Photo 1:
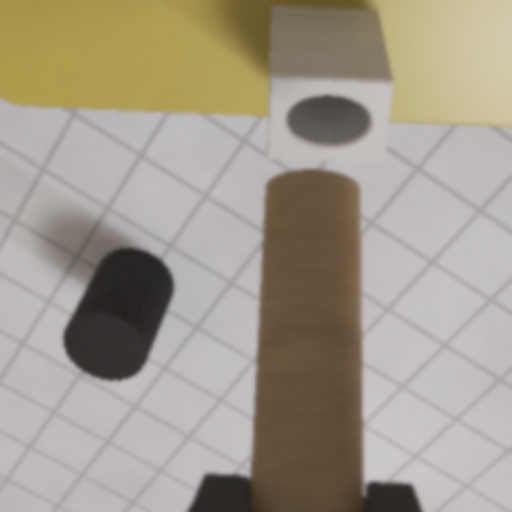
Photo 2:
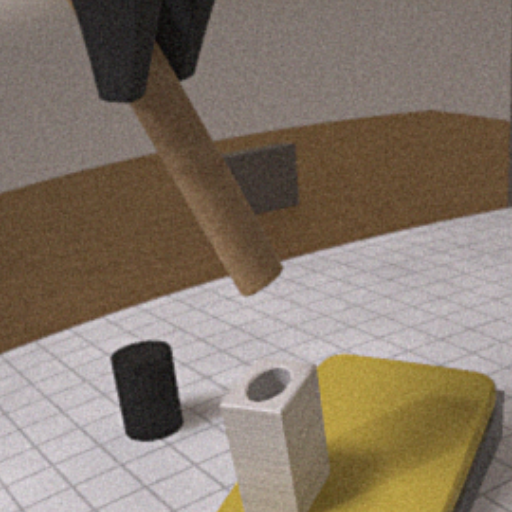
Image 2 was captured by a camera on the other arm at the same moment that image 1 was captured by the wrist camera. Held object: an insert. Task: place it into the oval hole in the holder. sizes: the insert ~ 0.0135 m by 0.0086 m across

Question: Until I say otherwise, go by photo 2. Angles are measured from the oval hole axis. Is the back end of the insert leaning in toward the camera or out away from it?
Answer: away
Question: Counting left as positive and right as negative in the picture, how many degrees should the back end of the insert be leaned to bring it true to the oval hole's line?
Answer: -19°
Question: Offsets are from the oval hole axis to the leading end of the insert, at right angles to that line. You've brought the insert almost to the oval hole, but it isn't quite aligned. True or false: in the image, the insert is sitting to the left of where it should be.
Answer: False
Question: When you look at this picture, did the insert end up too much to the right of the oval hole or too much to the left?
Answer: right
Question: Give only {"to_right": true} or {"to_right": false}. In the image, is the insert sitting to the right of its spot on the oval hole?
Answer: {"to_right": true}
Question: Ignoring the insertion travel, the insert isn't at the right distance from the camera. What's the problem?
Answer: It's too far from the camera.
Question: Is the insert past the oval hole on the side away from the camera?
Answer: Yes
